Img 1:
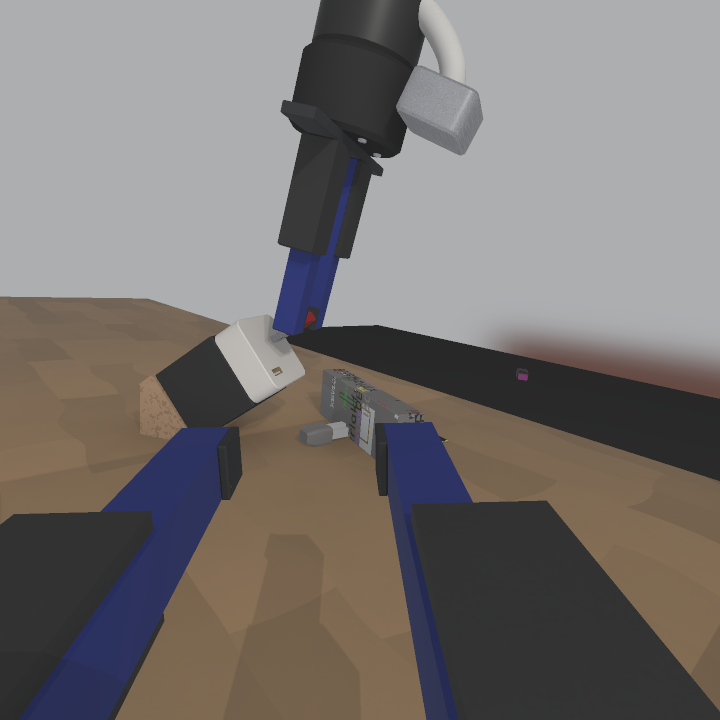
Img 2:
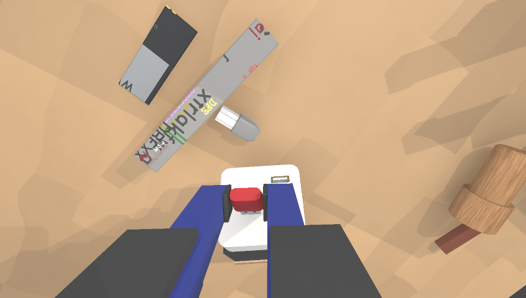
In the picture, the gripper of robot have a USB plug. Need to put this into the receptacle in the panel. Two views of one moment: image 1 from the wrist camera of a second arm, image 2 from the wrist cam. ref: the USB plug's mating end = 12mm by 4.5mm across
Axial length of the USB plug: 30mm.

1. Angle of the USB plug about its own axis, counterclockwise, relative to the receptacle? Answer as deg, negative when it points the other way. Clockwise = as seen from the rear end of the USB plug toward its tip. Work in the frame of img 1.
-2

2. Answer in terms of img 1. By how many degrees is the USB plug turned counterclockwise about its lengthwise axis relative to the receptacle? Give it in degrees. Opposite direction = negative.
-2

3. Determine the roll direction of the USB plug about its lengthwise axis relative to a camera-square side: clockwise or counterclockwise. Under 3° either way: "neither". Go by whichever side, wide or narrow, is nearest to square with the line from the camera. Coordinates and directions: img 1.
clockwise

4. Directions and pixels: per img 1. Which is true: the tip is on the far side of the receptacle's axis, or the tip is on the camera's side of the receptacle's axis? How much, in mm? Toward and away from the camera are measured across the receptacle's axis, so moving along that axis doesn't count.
21 mm to the far side

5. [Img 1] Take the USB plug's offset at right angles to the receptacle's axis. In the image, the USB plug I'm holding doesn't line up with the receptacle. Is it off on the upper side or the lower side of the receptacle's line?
upper

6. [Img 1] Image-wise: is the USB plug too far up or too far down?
Too far up
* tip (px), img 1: (275, 339)
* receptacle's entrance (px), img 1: (277, 371)
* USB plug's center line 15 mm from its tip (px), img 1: (292, 327)
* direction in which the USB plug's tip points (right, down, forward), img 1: [-0.81, 0.49, 0.31]
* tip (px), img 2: (251, 210)
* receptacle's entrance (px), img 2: (280, 179)
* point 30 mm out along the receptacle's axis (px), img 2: (280, 158)
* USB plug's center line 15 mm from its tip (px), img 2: (248, 203)
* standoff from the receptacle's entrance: 2 mm
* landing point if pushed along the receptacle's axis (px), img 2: (251, 211)
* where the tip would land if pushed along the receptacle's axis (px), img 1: (273, 340)

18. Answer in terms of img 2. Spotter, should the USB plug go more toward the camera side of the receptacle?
No

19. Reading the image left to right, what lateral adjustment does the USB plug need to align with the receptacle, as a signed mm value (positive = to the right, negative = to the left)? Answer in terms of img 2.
+21 mm
